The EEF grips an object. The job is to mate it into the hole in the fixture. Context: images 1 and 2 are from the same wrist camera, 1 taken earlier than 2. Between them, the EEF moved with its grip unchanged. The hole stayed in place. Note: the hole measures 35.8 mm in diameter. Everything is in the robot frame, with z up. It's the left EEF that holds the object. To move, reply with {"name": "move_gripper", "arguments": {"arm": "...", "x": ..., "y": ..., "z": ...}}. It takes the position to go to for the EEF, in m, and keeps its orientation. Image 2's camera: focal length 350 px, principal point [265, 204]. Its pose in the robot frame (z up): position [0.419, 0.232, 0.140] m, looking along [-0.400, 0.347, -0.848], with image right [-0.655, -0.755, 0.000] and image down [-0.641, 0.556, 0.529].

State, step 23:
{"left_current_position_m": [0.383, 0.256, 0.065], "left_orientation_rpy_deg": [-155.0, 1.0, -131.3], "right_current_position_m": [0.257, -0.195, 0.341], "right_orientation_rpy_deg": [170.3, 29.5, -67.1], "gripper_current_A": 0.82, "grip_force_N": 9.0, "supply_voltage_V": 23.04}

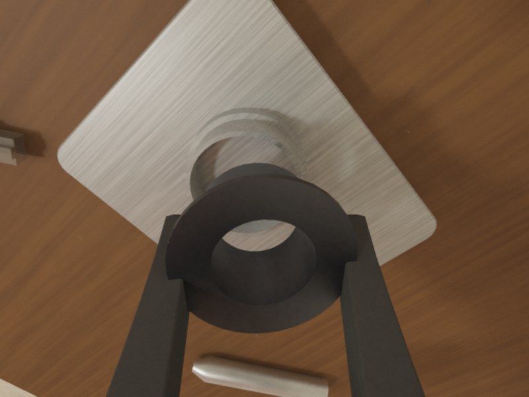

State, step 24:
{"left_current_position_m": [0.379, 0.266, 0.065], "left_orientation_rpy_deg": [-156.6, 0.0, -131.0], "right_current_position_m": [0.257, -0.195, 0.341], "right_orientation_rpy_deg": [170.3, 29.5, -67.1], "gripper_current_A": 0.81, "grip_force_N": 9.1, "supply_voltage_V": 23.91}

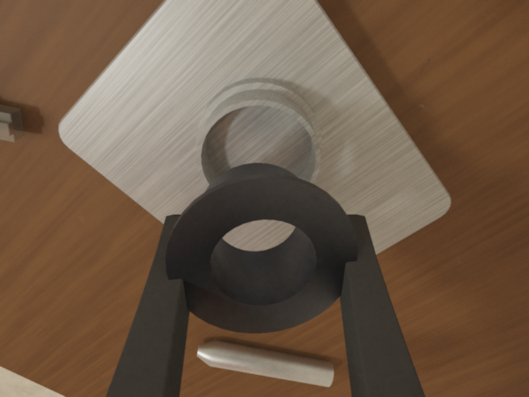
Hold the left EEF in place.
{"name": "move_gripper", "arguments": {"arm": "left", "x": 0.379, "y": 0.266, "z": 0.065}}
